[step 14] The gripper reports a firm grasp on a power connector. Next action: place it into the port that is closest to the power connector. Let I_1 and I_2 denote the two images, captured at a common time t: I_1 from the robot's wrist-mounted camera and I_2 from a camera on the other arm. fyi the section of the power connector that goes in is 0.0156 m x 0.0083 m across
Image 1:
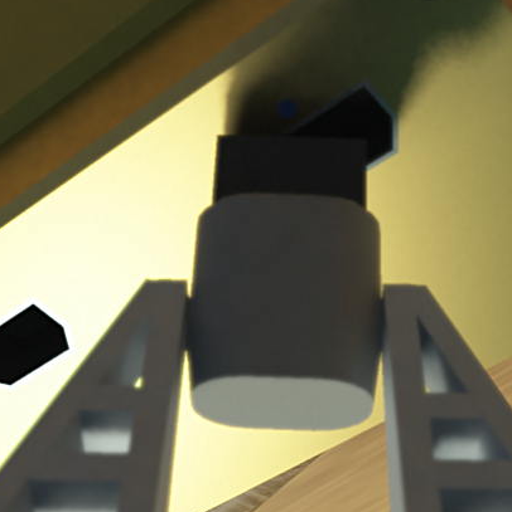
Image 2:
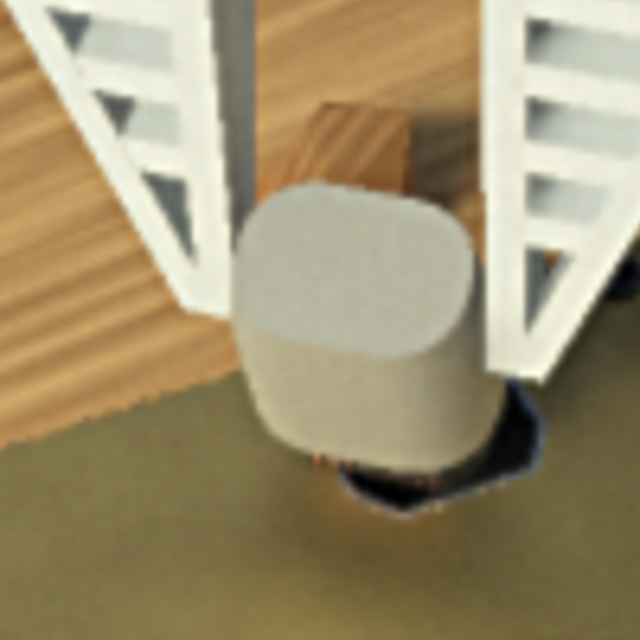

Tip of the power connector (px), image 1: [291, 158]
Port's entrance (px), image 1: [328, 150]
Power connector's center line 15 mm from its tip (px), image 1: [286, 280]
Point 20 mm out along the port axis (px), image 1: [332, 273]
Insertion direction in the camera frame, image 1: [0.00, -0.63, 0.77]
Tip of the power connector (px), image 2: [392, 430]
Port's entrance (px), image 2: [443, 452]
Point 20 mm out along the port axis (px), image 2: [445, 273]
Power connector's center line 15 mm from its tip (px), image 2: [371, 348]
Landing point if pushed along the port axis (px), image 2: [392, 442]
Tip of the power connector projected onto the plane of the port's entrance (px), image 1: [291, 150]

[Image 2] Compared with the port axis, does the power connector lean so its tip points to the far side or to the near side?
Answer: Far side

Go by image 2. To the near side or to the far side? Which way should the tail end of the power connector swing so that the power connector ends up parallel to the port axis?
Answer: Far side

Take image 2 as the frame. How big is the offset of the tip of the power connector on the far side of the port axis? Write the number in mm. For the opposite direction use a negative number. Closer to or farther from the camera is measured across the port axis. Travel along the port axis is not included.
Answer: 1

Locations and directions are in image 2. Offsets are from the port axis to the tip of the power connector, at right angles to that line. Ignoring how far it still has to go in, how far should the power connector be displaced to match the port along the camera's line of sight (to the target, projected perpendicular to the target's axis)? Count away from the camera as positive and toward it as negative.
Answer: -1 mm

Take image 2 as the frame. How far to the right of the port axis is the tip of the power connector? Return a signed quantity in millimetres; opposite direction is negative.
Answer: -4

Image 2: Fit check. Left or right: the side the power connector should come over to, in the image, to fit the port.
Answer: Right

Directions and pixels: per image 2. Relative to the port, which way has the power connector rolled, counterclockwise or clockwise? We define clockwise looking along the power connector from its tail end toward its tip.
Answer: Clockwise

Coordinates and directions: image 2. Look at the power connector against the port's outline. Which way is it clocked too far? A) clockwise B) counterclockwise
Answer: A

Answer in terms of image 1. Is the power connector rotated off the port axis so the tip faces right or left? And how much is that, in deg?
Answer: 2° right
